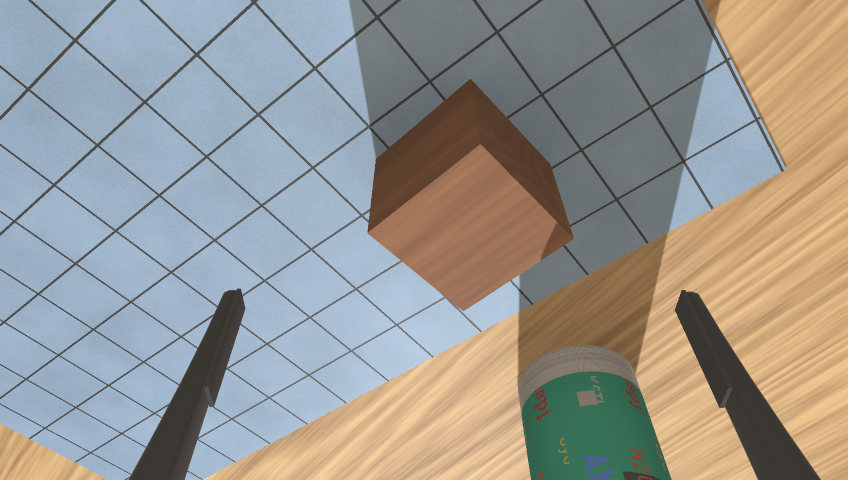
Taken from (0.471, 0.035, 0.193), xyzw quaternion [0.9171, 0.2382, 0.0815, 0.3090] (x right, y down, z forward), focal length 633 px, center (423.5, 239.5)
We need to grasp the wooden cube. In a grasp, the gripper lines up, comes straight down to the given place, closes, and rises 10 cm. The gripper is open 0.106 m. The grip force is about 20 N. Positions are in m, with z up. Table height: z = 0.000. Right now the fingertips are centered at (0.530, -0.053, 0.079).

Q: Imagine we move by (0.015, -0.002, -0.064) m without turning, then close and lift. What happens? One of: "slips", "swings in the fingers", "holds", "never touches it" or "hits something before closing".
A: holds

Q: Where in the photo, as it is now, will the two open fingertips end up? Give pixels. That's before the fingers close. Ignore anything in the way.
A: (327, 185) and (645, 187)

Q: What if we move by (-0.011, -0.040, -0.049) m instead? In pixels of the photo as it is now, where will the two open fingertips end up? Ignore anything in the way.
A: (205, 264) and (522, 265)

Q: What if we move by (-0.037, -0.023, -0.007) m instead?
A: (81, 285) and (497, 286)

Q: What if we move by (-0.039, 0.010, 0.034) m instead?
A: (6, 311) and (612, 313)

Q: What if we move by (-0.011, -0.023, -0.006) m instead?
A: (178, 324) and (577, 325)
